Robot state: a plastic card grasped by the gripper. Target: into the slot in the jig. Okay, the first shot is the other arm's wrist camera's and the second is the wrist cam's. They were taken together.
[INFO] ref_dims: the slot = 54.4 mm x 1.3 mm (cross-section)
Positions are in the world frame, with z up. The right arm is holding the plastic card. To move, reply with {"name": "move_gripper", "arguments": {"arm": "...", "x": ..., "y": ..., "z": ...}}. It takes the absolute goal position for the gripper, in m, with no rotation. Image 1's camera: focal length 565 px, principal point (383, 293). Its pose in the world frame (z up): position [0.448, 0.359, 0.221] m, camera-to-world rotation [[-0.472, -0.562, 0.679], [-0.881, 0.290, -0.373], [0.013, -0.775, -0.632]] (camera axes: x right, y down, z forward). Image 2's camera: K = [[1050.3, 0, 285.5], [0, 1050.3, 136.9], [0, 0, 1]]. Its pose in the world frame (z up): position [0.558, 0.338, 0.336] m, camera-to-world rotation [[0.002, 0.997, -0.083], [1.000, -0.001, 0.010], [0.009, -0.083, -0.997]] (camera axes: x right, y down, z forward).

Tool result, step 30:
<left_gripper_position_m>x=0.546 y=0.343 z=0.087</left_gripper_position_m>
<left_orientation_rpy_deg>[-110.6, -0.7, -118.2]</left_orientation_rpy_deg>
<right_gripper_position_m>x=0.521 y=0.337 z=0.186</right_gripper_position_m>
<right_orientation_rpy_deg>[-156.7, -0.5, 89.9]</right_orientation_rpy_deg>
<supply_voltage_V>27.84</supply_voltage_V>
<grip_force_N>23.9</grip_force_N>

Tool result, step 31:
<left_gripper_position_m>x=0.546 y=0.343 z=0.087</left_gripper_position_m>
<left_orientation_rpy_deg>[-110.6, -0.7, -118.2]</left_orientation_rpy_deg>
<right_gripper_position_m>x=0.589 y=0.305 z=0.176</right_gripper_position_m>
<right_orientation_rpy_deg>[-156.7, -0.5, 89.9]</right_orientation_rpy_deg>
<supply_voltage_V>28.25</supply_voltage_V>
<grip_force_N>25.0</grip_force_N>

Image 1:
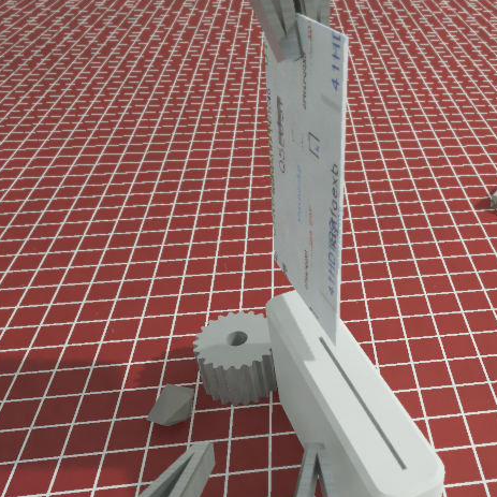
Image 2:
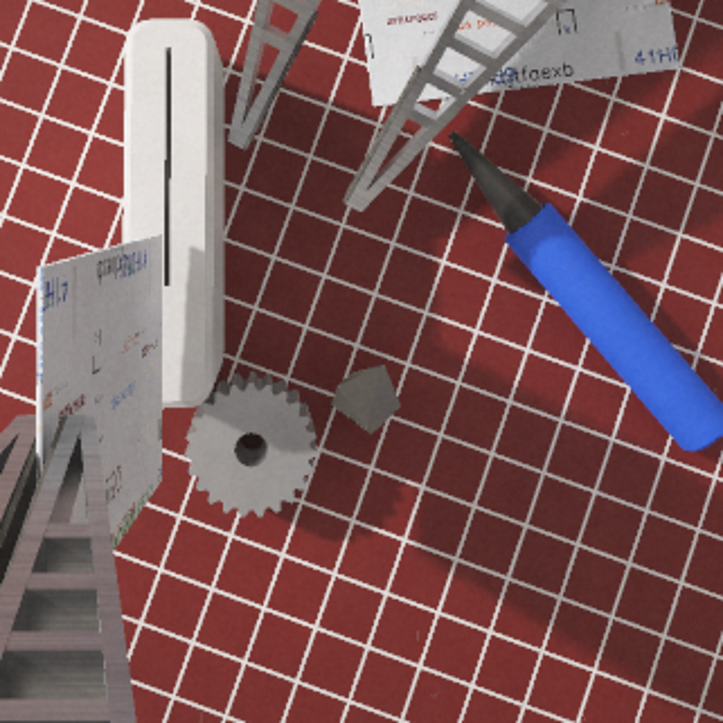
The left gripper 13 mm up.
{"name": "move_gripper", "arguments": {"arm": "left", "x": 0.546, "y": 0.343, "z": 0.100}}
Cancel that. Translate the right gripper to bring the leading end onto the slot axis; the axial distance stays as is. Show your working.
Now at x=0.589 y=0.305 z=0.176
Move by x=-0.042 y=0.001 z=0.000
x: 0.589 - 0.042 = 0.547
y: 0.305 + 0.001 = 0.306
z: 0.176 + 0.000 = 0.176
Final answer: {"name": "move_gripper", "arguments": {"arm": "right", "x": 0.547, "y": 0.306, "z": 0.176}}
